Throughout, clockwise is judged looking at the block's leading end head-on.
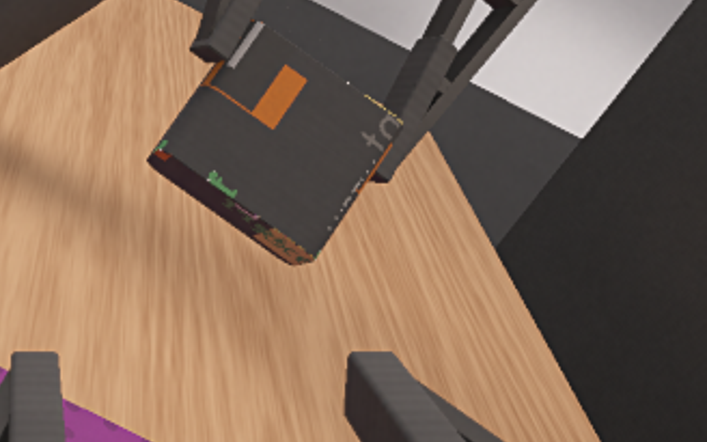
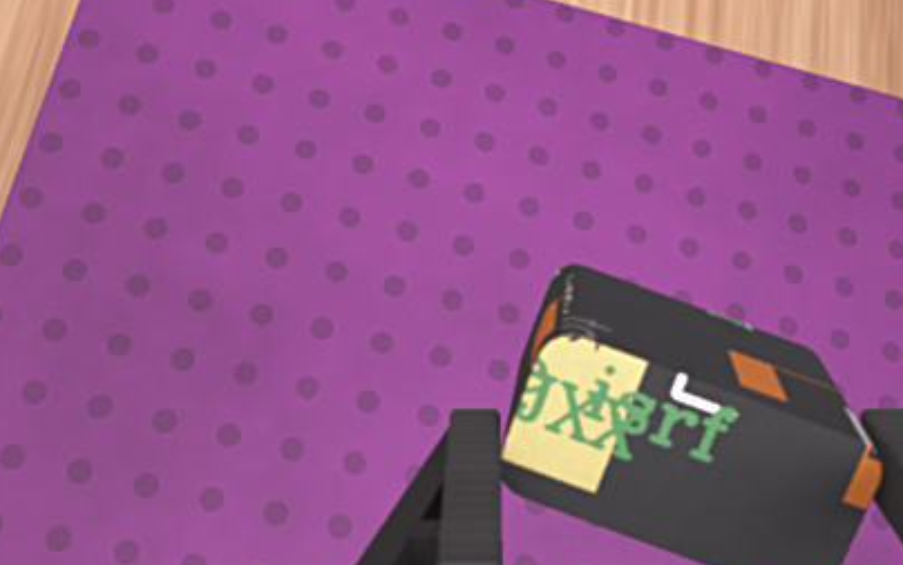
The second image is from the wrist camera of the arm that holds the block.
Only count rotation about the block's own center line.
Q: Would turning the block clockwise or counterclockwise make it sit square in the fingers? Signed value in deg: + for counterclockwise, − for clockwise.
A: -19
